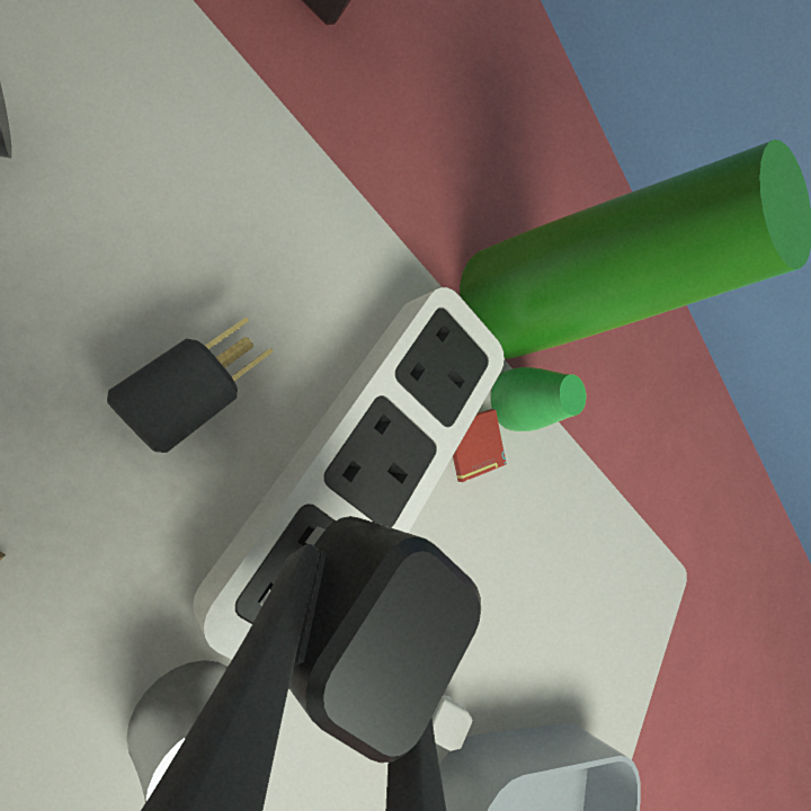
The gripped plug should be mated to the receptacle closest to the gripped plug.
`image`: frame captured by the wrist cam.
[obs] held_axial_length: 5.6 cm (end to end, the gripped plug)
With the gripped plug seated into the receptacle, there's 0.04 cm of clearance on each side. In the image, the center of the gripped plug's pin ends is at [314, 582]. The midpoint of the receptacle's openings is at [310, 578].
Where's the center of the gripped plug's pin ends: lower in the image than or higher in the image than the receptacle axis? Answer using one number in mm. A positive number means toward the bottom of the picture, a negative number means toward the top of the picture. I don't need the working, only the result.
-1.7

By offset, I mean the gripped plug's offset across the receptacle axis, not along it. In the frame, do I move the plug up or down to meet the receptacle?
down

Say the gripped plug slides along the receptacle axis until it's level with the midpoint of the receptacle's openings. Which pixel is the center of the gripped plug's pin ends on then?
[303, 574]

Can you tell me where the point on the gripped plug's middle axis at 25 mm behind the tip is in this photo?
[348, 606]

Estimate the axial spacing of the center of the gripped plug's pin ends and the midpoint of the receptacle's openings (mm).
10.0

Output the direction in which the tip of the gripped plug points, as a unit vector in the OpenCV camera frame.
[-0.53, 0.06, 0.85]

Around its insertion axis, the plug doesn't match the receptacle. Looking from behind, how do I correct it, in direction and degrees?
Counter-clockwise by 4°

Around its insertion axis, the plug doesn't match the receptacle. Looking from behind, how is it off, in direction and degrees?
Clockwise by 4°

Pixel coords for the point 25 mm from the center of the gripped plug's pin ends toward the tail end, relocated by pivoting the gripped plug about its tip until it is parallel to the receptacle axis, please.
[348, 606]

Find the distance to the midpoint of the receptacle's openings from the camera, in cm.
17.2 cm

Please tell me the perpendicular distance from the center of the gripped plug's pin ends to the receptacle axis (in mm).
3.0
